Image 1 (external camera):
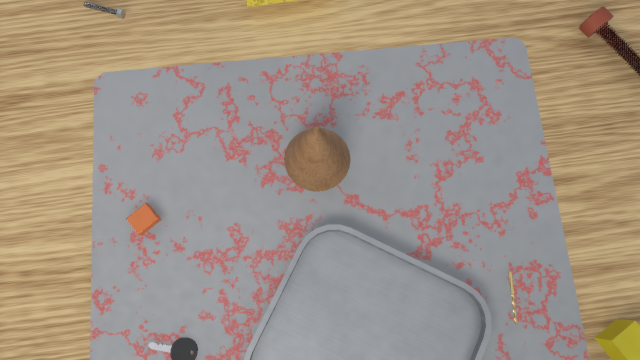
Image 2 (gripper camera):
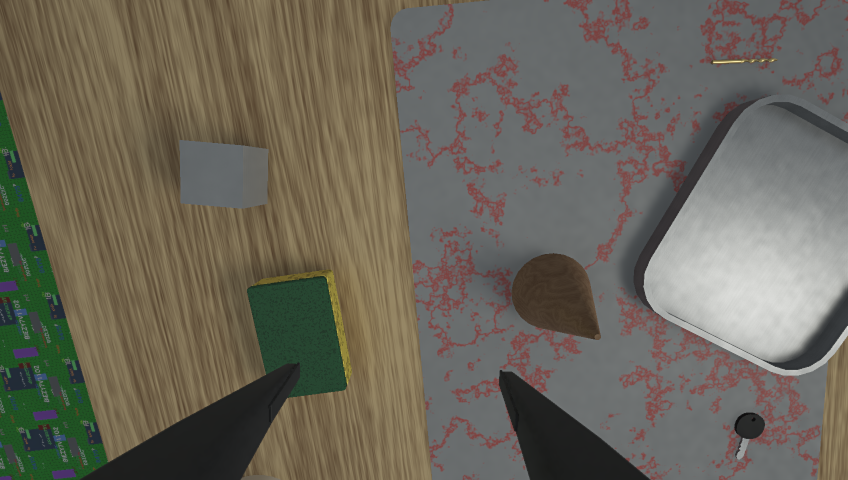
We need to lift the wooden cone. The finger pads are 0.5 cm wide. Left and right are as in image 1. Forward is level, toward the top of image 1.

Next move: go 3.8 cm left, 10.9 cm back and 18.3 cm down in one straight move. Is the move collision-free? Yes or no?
No
